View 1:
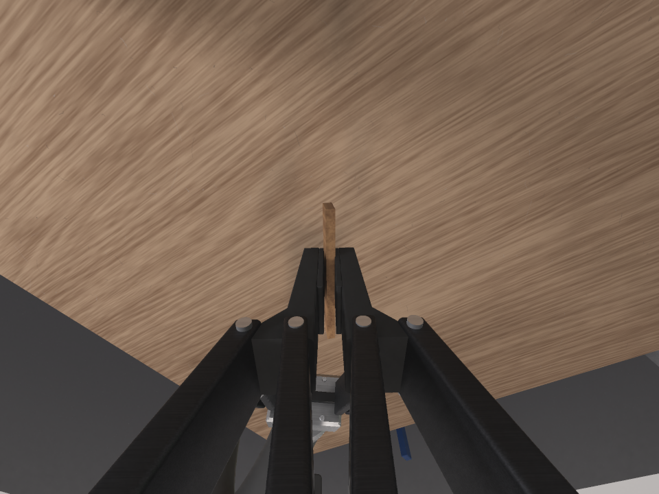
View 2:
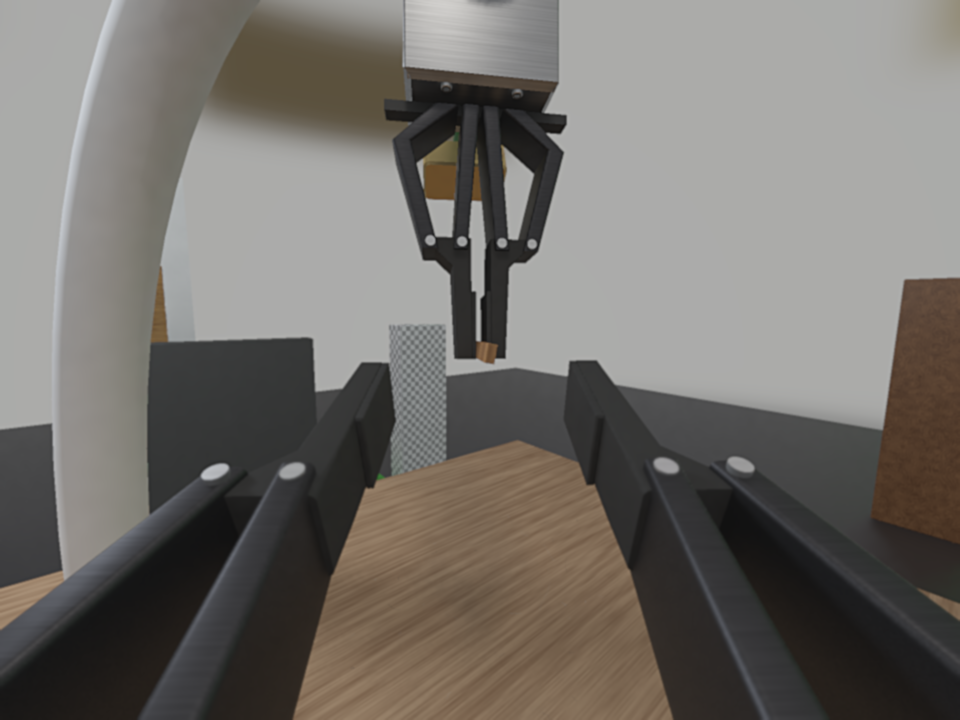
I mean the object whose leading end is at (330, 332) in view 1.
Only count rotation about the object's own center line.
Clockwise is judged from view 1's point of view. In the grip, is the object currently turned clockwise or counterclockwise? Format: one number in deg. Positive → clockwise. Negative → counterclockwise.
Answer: -9.1
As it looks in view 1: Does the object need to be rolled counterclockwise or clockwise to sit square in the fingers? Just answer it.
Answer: clockwise
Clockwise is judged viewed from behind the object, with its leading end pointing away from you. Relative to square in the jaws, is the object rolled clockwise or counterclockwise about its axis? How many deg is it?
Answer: 9.1° counterclockwise
